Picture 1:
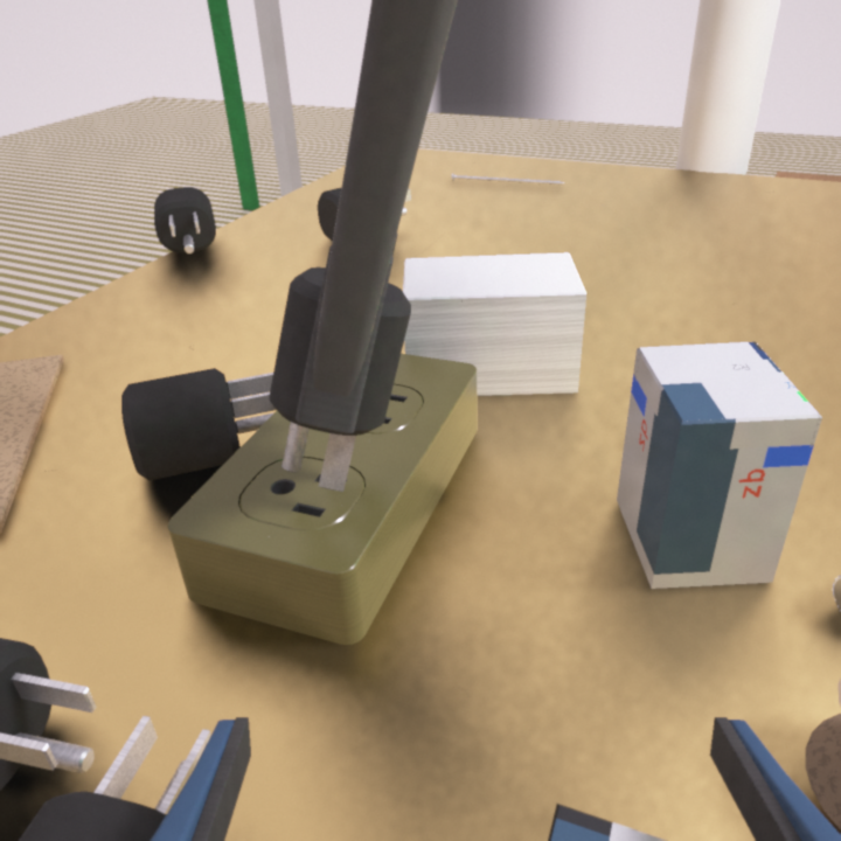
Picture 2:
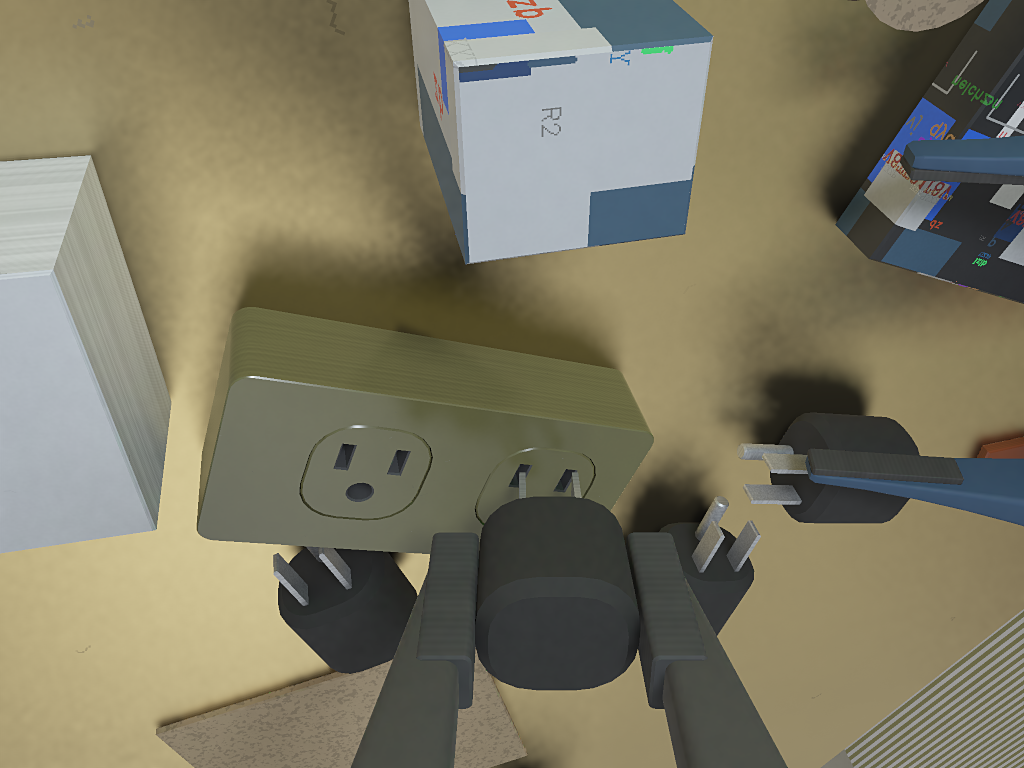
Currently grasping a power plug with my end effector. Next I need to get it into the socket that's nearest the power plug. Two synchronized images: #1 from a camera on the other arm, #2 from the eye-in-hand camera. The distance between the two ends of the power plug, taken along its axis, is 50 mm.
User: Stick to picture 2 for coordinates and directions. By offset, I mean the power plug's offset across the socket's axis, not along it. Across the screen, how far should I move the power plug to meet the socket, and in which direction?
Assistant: 2.3 mm to the left
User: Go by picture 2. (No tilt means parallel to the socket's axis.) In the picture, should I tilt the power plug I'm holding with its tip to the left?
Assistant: Yes
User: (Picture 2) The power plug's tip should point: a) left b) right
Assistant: a
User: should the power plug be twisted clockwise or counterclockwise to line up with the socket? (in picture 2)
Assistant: clockwise
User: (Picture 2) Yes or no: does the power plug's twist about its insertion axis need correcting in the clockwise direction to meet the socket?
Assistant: Yes
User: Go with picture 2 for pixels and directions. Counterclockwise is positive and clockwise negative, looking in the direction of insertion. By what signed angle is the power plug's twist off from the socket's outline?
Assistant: +19.8°
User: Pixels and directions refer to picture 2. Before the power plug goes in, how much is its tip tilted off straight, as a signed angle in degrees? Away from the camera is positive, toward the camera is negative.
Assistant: +18.8°
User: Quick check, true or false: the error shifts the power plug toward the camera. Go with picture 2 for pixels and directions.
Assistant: True
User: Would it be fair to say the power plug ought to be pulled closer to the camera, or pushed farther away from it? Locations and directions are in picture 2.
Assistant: pushed
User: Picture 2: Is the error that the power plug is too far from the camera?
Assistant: No
